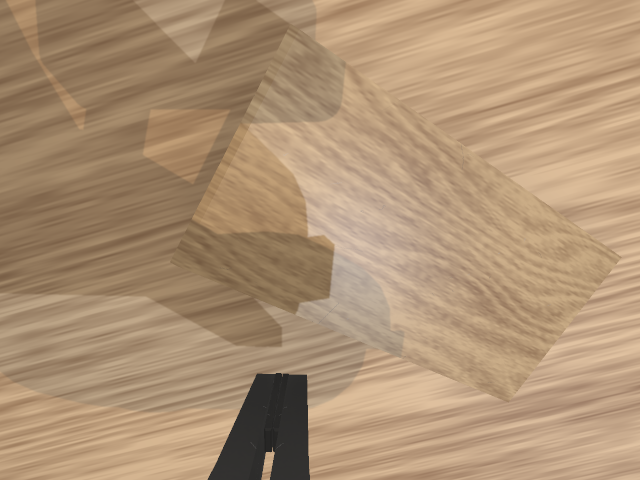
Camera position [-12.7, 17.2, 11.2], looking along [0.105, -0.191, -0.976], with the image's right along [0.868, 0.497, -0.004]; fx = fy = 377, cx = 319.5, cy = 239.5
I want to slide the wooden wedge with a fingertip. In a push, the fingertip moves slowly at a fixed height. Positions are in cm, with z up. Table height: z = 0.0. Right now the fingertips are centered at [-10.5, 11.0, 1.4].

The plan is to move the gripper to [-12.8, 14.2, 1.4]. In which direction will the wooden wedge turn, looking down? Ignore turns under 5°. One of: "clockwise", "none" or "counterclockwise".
clockwise

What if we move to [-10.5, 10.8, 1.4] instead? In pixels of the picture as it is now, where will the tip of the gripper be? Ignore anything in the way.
[279, 387]

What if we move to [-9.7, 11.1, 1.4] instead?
[308, 391]

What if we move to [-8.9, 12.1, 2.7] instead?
[350, 407]
